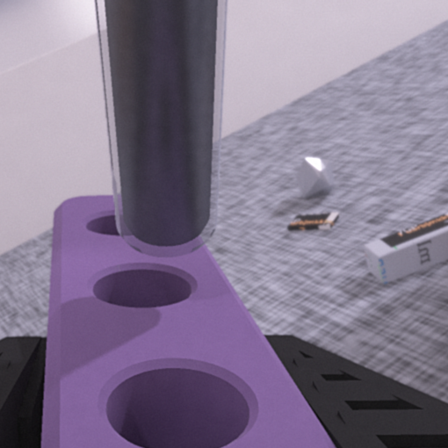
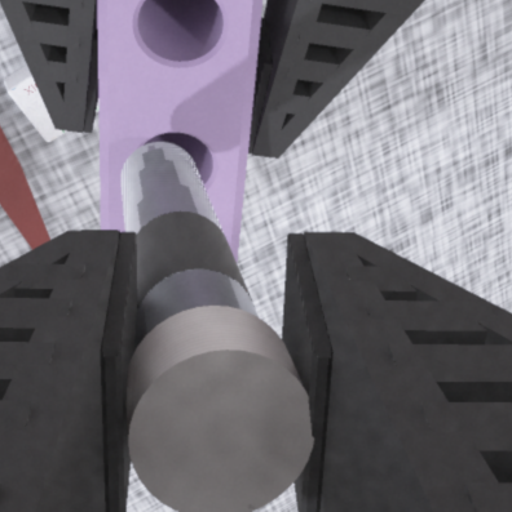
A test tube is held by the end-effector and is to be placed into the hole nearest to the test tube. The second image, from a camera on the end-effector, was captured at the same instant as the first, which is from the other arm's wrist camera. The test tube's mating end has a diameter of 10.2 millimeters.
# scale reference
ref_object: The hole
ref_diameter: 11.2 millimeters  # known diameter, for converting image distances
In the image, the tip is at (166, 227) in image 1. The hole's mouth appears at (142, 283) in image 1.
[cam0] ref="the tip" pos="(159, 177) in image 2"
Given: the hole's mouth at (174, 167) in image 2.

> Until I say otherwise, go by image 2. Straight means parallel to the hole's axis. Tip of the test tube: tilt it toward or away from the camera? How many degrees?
Toward, 20°

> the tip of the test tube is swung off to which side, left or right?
left

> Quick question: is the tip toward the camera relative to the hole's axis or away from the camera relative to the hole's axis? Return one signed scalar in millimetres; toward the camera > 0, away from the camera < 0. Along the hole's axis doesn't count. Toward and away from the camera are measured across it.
3.7

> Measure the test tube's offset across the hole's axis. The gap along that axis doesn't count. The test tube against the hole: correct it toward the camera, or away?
away

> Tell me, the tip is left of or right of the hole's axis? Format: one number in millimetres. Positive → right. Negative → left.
-2.1
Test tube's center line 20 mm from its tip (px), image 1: (161, 30)
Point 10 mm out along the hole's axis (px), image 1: (142, 197)
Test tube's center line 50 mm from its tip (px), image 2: (203, 357)
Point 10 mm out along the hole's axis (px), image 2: (172, 210)
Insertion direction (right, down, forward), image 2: [-0.01, -0.53, 0.85]
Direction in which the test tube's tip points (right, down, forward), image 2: [-0.12, -0.22, 0.97]
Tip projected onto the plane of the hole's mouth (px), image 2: (161, 145)
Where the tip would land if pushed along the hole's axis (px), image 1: (165, 296)

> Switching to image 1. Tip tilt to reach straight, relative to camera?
20° toward the camera.

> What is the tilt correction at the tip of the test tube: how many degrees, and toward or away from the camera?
20° toward the camera
